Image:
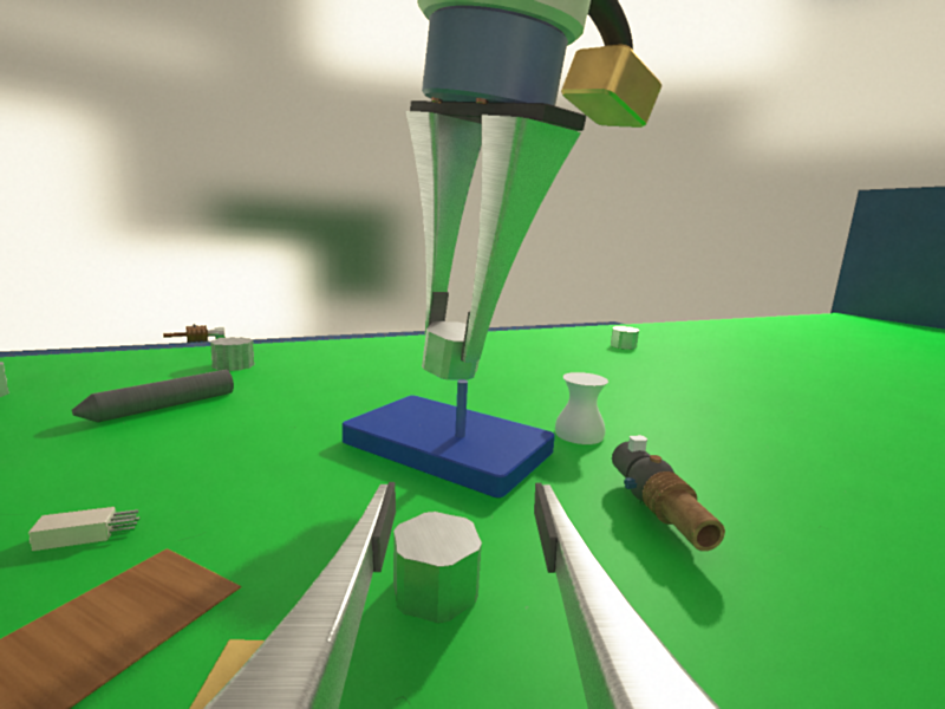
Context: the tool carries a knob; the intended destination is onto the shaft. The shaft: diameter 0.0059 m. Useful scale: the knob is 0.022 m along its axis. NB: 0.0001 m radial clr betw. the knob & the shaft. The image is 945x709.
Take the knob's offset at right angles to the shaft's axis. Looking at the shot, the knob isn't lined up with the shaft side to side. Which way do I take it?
Right
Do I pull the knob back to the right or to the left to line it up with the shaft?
right
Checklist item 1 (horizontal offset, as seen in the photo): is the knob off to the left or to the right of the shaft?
Left
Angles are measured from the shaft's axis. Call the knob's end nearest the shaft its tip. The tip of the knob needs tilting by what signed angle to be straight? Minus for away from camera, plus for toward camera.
+8°
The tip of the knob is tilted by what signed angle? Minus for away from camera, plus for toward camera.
-8°
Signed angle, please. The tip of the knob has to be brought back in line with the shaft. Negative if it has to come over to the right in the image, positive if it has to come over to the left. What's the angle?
-6°
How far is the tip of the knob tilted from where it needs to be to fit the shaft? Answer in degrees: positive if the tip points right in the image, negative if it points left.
-6°
